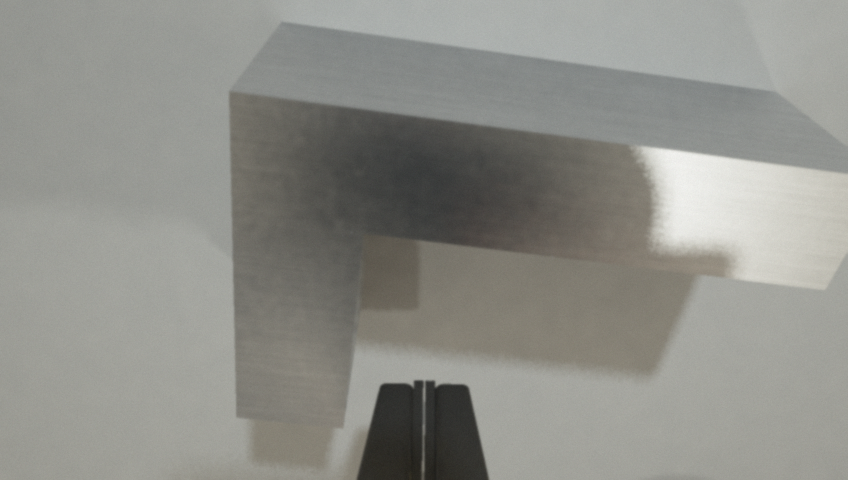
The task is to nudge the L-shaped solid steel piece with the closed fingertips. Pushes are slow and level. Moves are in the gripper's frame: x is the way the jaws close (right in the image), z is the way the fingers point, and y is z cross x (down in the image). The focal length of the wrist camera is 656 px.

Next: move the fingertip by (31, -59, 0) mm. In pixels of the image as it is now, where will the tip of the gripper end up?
(678, 80)

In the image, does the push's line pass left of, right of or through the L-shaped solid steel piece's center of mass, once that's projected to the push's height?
Right of it

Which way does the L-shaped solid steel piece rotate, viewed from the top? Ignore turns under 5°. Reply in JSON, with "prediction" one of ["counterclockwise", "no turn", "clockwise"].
{"prediction": "counterclockwise"}

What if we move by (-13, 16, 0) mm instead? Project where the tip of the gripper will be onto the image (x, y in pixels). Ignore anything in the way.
(355, 472)
